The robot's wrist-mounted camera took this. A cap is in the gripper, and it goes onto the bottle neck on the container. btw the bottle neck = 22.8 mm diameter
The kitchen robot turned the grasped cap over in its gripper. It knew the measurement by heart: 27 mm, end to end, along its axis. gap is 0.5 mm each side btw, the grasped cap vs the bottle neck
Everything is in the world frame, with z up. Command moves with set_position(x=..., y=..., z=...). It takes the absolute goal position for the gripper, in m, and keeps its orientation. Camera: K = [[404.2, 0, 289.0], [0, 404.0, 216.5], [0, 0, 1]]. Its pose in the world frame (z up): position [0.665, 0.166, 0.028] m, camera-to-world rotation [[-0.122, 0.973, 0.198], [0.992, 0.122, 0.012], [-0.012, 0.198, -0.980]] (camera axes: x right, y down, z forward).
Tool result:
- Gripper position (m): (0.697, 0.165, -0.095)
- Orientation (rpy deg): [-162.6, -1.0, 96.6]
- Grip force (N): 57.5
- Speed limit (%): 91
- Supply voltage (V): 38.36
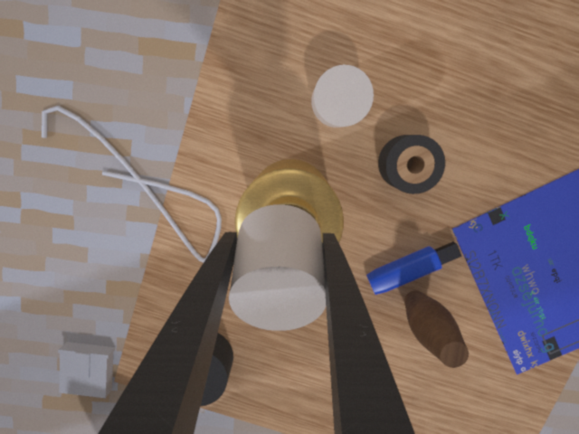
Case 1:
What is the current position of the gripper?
(0.697, 0.165, -0.095)
